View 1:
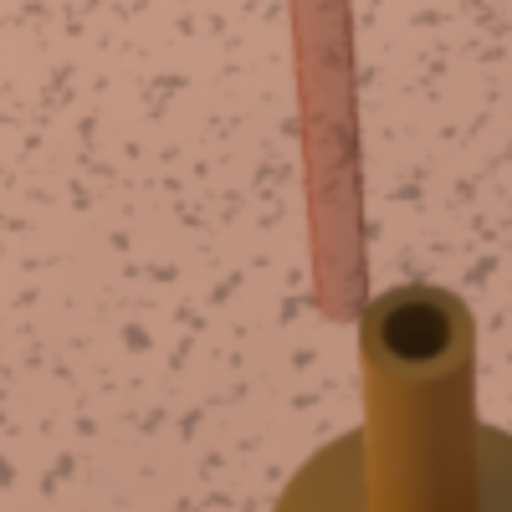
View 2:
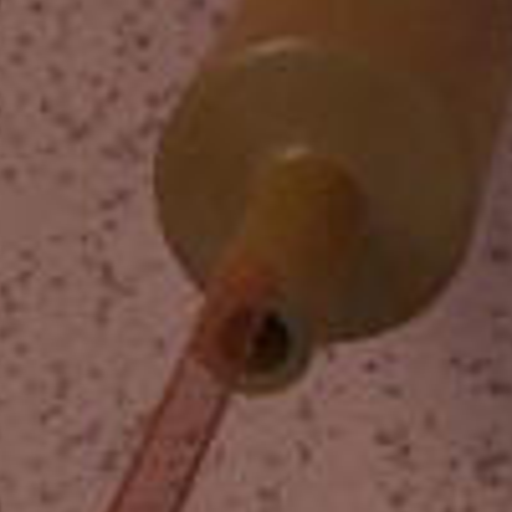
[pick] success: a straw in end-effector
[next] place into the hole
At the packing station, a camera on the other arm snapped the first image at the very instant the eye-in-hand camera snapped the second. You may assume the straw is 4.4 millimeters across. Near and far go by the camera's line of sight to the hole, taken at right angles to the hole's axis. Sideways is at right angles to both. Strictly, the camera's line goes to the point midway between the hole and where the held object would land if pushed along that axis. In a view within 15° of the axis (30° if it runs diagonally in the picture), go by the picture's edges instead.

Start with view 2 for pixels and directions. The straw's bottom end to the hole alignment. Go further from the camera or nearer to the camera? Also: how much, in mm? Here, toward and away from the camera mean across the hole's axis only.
5.7 mm further
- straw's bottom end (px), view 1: (342, 301)
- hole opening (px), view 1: (416, 331)
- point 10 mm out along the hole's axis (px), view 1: (413, 259)
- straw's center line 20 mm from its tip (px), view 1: (331, 151)
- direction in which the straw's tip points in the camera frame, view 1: [-0.01, 0.55, 0.83]
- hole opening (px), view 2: (253, 341)
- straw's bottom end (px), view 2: (249, 279)
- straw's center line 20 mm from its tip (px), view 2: (204, 379)
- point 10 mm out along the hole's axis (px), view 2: (233, 390)
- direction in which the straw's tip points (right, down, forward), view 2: [-0.01, -0.44, 0.90]
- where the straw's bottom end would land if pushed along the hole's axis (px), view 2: (254, 269)
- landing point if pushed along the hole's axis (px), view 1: (343, 317)
